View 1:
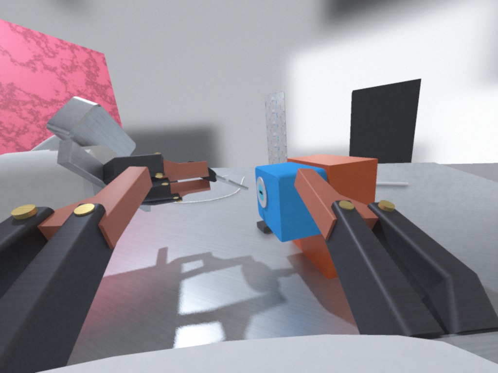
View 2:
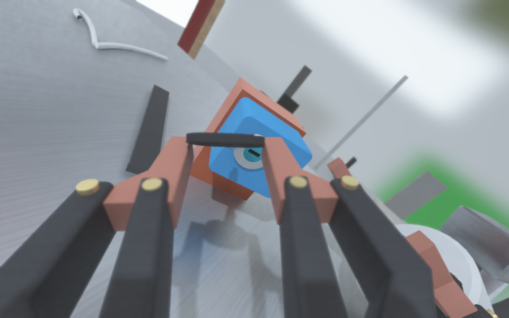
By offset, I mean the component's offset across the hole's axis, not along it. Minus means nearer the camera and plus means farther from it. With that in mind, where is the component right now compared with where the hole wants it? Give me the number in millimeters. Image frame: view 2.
-10 mm

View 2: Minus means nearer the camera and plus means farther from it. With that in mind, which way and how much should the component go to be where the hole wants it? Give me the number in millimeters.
+10 mm

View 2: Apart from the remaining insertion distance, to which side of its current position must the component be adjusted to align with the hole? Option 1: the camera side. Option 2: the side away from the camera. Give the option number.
2

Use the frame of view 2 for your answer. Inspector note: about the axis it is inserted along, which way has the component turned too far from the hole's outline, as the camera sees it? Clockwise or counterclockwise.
counterclockwise

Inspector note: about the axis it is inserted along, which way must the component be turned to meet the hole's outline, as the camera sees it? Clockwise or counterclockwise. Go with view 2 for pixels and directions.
clockwise

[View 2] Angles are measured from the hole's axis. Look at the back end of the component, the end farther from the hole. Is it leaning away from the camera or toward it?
Toward it

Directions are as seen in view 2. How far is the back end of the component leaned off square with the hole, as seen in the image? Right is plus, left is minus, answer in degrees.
-2.0°

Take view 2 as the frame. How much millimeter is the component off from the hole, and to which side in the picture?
10 mm to the left

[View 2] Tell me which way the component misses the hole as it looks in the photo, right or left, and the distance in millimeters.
Left, 10 millimeters

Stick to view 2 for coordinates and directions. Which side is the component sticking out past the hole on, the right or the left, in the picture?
left
